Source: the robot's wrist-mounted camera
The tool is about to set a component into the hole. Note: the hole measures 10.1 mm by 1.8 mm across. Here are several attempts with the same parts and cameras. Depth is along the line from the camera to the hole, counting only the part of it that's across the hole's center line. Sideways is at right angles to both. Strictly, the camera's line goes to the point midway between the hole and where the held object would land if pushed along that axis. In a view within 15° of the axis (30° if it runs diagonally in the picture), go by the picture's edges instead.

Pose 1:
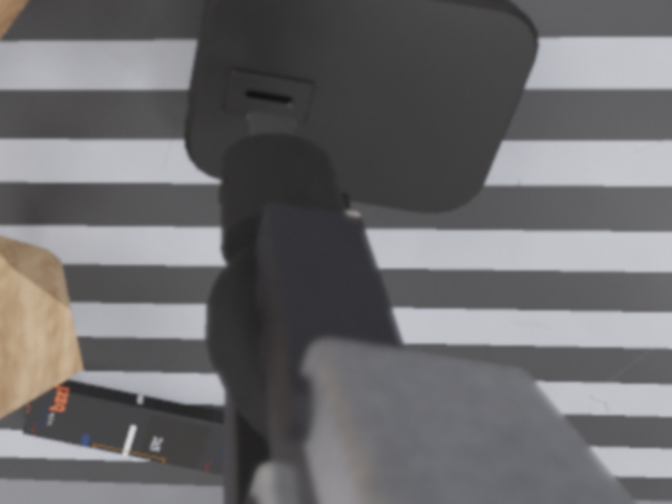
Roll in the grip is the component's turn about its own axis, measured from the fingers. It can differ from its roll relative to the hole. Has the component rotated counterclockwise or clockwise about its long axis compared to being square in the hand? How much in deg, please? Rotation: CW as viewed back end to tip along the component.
0 degrees
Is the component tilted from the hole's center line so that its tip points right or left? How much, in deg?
0 degrees
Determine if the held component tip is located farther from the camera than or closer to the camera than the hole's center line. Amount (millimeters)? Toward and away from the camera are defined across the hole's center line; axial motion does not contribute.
0.0 mm

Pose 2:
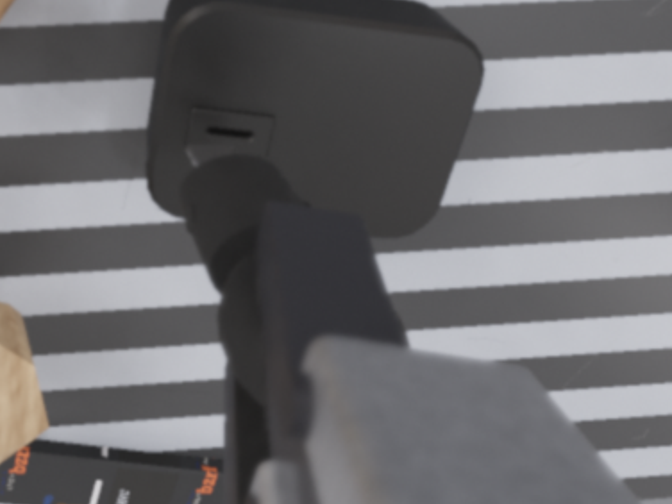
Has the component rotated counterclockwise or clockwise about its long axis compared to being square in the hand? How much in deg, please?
Clockwise, 1 degree
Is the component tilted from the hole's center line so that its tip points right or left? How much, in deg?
Left, 11 degrees
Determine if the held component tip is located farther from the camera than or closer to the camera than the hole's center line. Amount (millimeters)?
Closer, 1.5 mm

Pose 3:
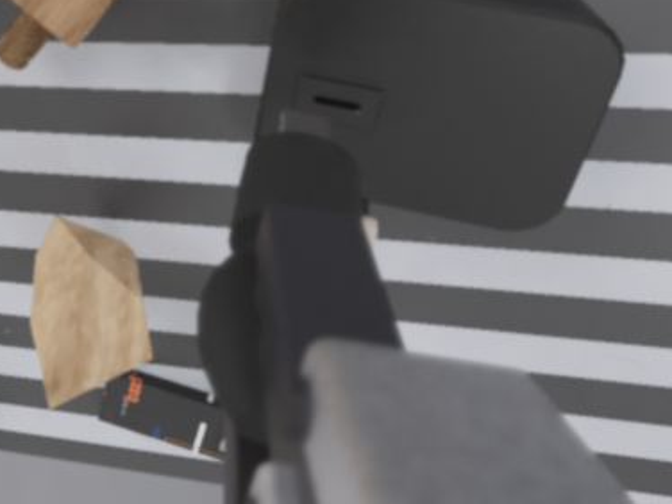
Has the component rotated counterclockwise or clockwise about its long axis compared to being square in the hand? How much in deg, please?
0 degrees
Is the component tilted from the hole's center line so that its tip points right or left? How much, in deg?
Right, 1 degree
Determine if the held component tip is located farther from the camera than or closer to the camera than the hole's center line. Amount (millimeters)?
Closer, 3.5 mm

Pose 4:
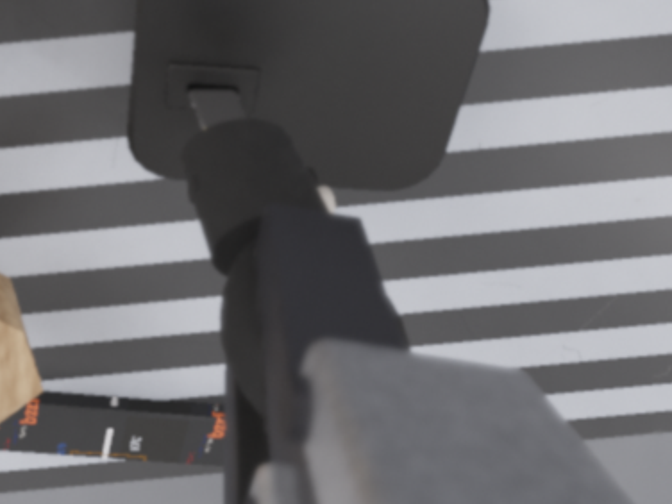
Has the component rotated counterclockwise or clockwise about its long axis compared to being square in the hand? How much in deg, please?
Counterclockwise, 1 degree
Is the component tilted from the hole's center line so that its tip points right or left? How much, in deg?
Left, 10 degrees
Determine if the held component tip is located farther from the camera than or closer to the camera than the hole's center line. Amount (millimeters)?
0.0 mm

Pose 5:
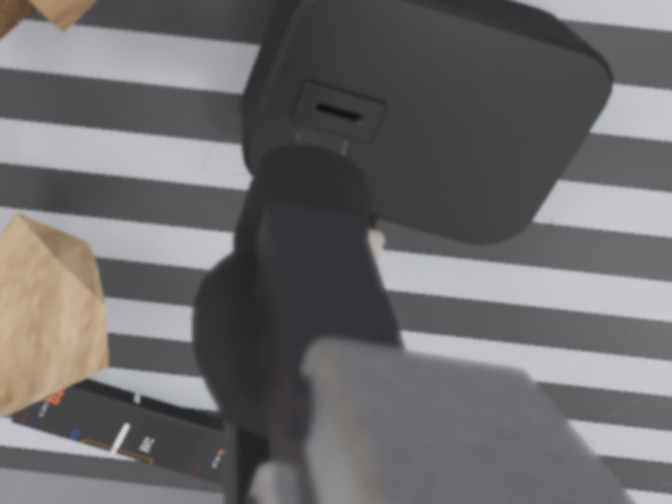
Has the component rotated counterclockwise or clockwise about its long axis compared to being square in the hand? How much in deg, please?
0 degrees
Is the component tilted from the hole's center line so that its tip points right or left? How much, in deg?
Right, 11 degrees

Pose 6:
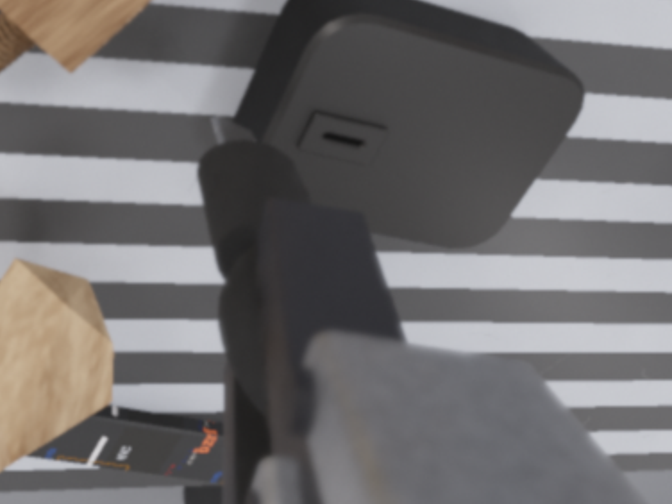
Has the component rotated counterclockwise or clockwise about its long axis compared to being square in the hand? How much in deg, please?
Clockwise, 22 degrees
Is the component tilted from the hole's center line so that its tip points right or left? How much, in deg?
Left, 2 degrees
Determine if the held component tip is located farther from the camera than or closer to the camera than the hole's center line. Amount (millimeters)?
Closer, 17.1 mm

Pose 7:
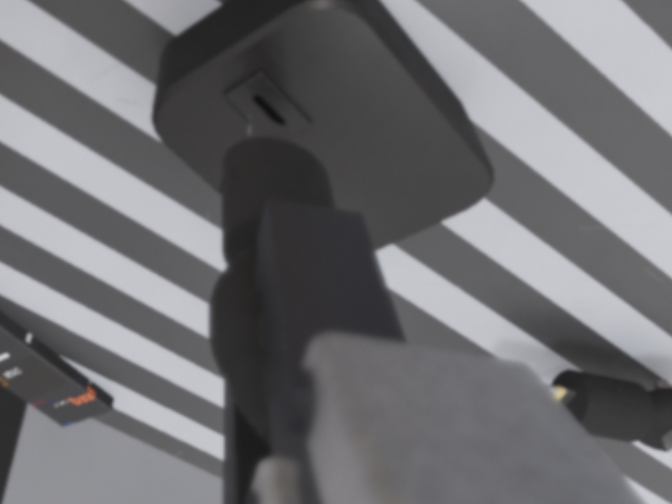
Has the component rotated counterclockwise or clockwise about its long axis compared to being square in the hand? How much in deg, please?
Clockwise, 18 degrees
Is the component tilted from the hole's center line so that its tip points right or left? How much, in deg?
Left, 1 degree
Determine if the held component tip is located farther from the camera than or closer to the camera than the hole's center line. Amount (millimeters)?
0.0 mm
